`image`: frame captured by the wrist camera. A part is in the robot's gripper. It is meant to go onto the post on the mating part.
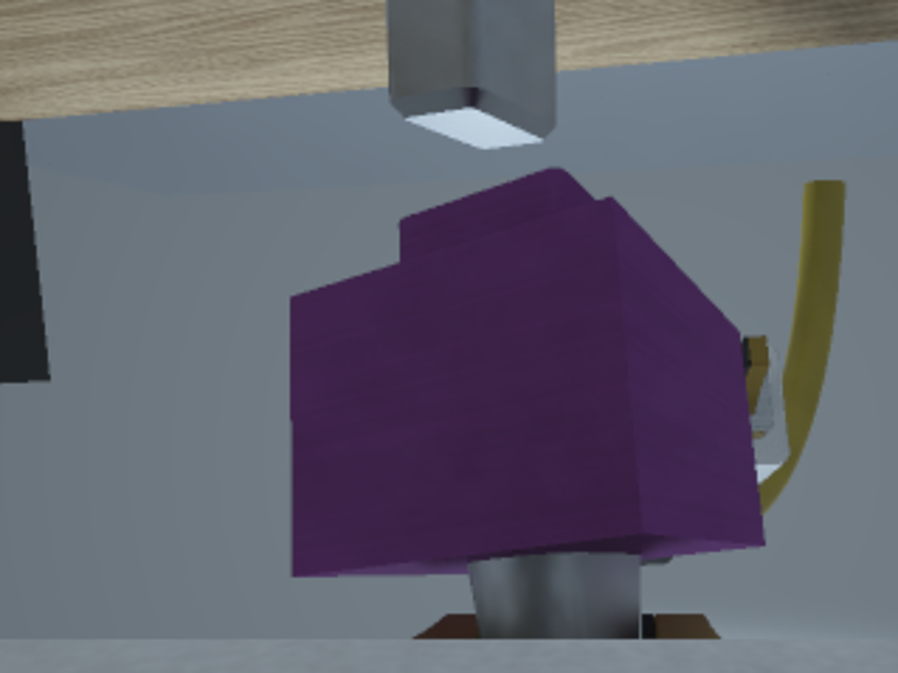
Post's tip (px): (478, 130)
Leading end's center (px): (538, 242)
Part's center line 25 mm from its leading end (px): (551, 430)
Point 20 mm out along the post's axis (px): (481, 275)
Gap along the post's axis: 16.7 mm
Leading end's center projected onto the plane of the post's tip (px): (535, 106)
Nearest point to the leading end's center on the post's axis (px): (481, 252)
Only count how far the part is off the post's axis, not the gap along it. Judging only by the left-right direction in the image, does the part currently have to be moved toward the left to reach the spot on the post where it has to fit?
Yes
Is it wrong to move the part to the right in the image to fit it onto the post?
Yes
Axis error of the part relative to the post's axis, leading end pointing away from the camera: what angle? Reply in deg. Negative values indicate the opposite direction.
20
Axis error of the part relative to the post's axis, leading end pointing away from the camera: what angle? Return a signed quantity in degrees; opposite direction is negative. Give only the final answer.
20
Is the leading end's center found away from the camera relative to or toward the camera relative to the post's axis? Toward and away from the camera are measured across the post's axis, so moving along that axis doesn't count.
Toward
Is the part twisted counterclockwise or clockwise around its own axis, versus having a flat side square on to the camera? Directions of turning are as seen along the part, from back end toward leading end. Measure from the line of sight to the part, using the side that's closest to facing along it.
Counterclockwise
